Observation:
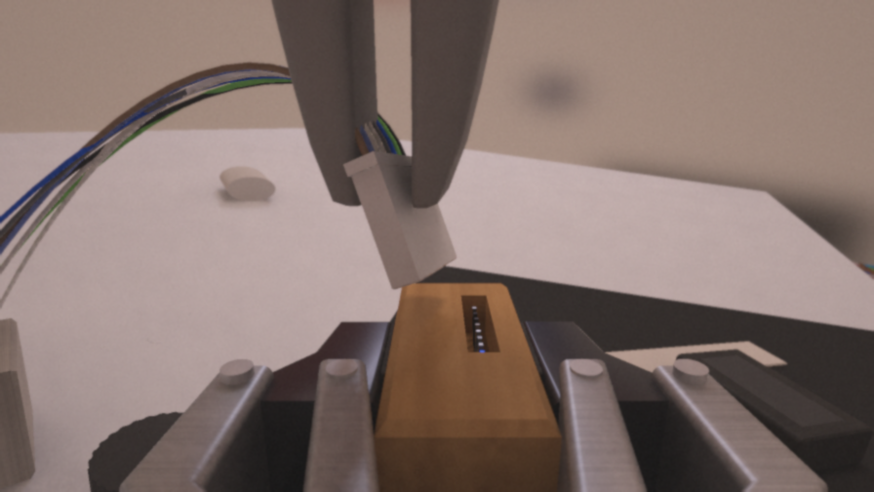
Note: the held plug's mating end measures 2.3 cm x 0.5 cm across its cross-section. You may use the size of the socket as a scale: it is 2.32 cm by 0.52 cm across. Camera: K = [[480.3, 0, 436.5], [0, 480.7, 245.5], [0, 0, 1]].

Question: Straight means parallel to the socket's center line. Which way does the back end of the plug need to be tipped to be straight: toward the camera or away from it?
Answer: The back end needs to be tipped toward the camera.

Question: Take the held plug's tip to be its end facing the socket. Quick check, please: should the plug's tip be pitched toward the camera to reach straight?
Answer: No

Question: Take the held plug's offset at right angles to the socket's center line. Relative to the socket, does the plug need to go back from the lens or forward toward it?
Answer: Forward toward the lens, 0.6 mm.

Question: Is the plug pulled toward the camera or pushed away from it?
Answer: pushed

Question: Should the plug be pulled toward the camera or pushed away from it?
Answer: pulled

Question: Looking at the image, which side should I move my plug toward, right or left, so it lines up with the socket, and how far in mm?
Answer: Right, 9.0 mm

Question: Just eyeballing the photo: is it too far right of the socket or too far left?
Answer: It's too far left.

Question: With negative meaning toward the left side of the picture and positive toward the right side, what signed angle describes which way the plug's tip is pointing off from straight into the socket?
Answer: +20°

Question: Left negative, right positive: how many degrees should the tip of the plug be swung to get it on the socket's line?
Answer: -20°

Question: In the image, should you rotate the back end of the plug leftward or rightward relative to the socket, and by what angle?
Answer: Rightward, 20°
